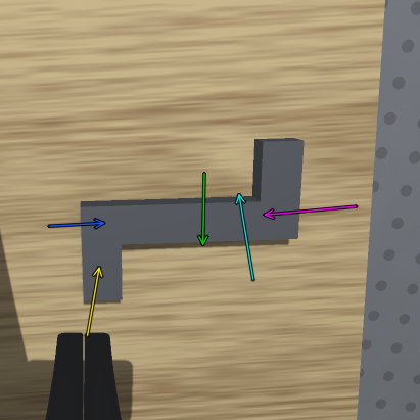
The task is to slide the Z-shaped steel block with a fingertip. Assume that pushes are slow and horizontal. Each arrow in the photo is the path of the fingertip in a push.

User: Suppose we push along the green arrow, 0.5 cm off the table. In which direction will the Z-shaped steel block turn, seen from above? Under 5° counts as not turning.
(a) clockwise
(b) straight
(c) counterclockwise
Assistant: a
